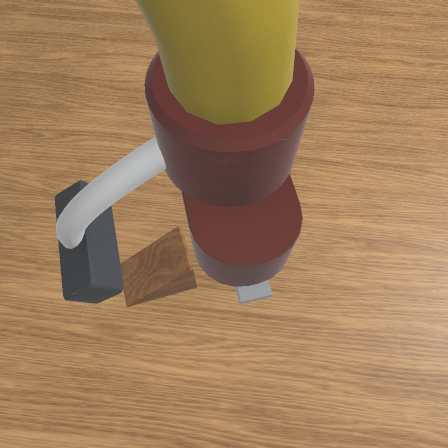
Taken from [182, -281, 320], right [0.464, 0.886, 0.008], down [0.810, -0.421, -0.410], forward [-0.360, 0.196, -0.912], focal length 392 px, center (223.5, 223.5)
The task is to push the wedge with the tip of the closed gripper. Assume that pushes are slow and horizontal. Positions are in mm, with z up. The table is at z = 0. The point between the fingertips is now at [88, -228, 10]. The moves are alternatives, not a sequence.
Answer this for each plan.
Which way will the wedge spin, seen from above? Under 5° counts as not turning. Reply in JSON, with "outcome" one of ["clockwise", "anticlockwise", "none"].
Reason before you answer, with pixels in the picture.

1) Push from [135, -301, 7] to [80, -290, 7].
Center of mass: [165, 267]
Path: [169, 353] to [153, 284]
Looking along the push, its line passes 13 mm left of the center of mass.
Pushing on the left turns it clockwise.
Answer: {"outcome": "clockwise"}

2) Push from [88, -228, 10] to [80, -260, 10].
Center of mass: [165, 267]
Path: [224, 258] to [185, 266]
The line of the push goes through the center of mass.
That leaves almost no lever to turn it.
Answer: {"outcome": "none"}
